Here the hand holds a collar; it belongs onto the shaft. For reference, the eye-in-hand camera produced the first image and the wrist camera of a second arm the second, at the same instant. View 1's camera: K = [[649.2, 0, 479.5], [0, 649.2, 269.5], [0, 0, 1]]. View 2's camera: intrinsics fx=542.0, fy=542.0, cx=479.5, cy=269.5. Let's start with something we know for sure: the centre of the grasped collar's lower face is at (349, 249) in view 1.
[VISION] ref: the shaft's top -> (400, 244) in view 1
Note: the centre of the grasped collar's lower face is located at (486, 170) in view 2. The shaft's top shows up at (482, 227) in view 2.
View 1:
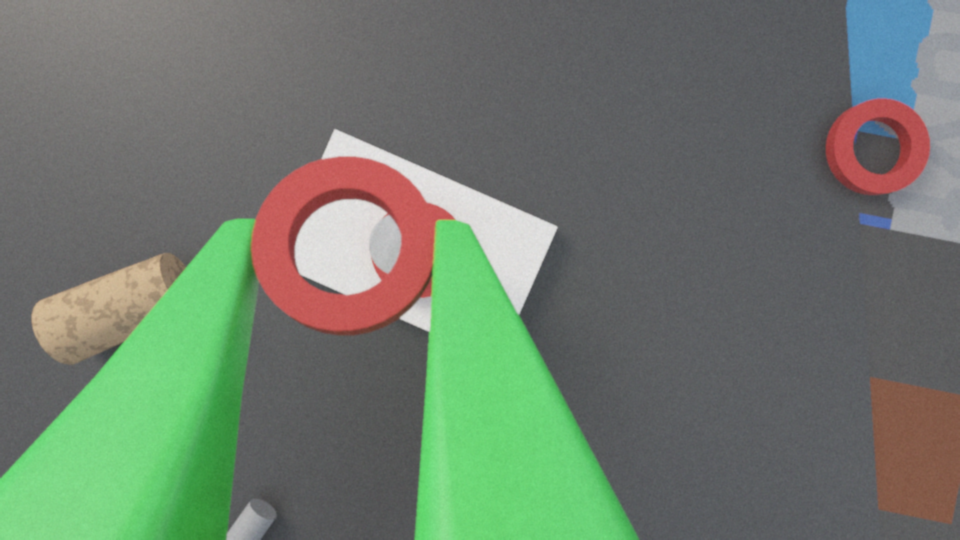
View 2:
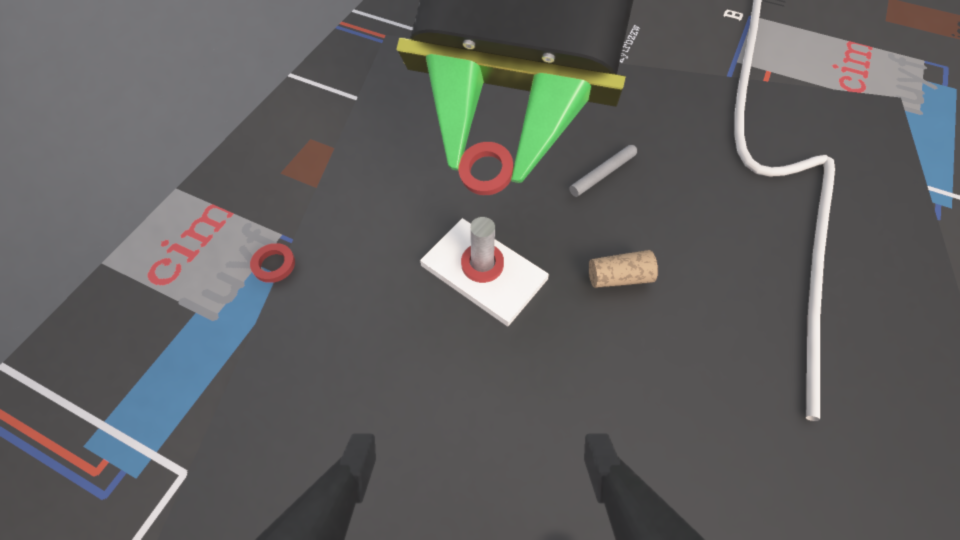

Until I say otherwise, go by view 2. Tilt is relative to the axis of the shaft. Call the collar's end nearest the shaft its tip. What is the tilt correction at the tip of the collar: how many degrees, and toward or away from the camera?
13.3° toward the camera
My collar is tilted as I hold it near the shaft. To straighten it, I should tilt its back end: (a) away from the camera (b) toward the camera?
a
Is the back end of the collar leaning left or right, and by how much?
Left, 7.8°
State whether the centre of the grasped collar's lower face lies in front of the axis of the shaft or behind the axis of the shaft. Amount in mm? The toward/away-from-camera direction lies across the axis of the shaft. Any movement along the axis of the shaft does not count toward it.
Behind, 2.0 mm
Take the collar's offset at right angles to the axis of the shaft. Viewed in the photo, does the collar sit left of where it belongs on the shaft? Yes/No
No
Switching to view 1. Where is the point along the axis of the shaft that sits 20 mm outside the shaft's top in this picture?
(382, 239)
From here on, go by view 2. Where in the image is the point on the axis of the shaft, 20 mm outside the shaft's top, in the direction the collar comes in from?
(482, 202)
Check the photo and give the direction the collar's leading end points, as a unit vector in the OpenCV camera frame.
[0.14, 0.31, 0.94]
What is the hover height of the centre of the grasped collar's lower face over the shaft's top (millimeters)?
39.4 mm
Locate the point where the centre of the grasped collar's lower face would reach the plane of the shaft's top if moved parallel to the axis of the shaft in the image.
(486, 223)
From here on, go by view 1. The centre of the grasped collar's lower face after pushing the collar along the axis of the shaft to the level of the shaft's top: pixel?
(393, 256)
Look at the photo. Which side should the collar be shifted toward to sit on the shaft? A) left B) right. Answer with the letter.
B
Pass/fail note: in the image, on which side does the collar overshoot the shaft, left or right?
Left
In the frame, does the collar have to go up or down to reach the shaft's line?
It has to go up in the frame.
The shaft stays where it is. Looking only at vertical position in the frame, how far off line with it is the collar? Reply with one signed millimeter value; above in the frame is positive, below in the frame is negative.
-2.4 mm
